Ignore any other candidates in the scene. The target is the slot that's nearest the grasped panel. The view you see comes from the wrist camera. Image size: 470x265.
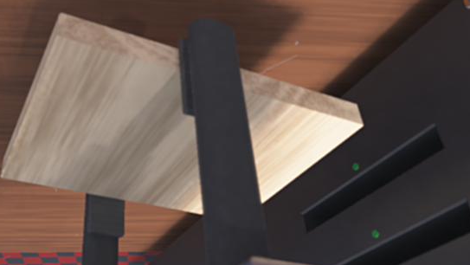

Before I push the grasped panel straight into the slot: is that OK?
Yes. It's lined up and straight, so guide it straight in.
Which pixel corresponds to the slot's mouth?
(361, 185)
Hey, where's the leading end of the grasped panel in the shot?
(290, 170)
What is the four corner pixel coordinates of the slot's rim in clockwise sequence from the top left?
(301, 214), (433, 125), (442, 147), (305, 232)
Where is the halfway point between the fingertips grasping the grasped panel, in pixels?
(146, 119)
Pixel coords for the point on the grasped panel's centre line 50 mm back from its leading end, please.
(130, 132)
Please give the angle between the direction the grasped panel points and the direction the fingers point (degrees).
90 deg
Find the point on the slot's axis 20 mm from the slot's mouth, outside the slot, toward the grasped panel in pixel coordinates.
(310, 173)
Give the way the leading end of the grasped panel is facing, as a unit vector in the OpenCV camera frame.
[0.90, 0.23, 0.37]
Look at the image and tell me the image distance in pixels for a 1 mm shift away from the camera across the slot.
2.4
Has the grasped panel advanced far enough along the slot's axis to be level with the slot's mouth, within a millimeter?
no
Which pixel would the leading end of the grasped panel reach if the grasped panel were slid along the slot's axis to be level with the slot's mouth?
(361, 186)
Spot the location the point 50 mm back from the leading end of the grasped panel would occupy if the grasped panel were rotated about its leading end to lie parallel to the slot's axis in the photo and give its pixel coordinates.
(130, 133)
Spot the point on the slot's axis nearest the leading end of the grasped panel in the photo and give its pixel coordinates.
(290, 169)
